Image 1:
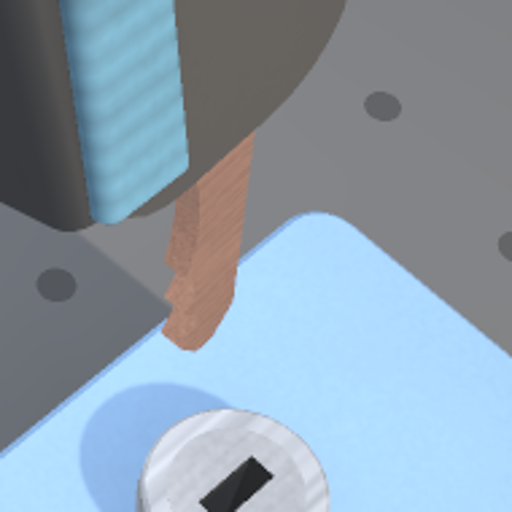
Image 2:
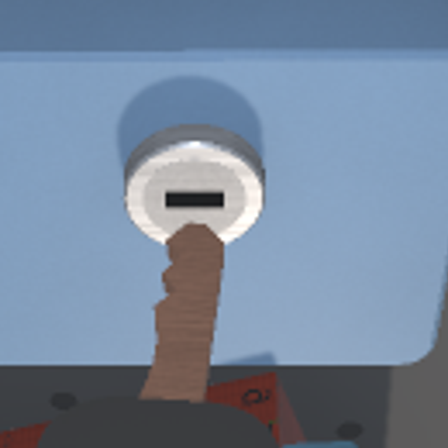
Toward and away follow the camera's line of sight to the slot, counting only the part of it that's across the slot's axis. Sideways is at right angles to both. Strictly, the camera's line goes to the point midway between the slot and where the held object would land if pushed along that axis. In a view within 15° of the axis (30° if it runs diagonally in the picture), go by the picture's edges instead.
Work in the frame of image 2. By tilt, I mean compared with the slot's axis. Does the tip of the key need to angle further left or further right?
Further left
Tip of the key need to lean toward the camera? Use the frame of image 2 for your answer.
Yes
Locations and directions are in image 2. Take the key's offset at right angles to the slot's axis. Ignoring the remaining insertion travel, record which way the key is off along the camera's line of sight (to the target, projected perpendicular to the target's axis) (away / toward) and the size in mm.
Toward, 9.0 mm
